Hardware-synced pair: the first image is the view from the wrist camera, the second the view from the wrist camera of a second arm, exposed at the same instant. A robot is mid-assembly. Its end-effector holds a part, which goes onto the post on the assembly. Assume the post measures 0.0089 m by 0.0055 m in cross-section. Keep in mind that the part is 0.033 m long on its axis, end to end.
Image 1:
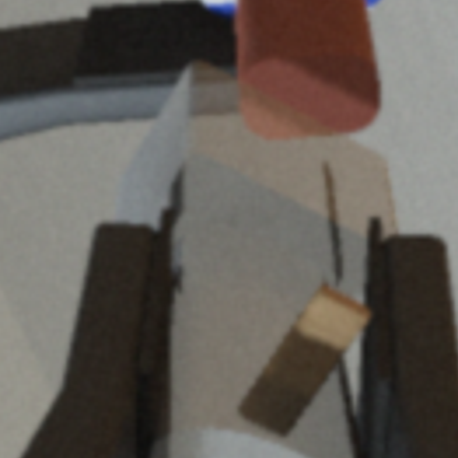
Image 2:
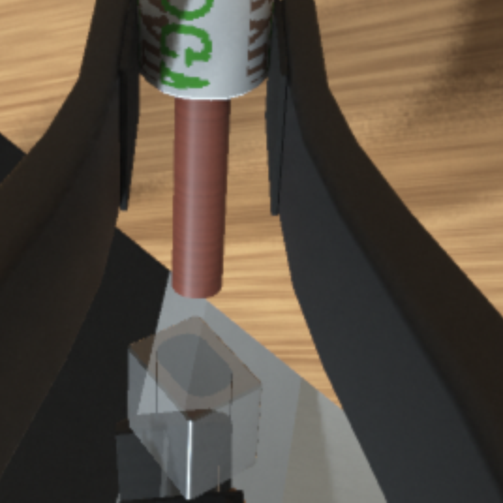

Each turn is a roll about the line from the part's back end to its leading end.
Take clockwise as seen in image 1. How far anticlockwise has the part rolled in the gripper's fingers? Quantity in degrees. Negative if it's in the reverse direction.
-28

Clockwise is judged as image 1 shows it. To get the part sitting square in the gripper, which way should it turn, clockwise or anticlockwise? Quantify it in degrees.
anticlockwise, 28°

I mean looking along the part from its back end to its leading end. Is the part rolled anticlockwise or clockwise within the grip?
clockwise

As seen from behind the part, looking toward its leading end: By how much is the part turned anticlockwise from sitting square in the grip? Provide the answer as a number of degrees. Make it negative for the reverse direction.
-28
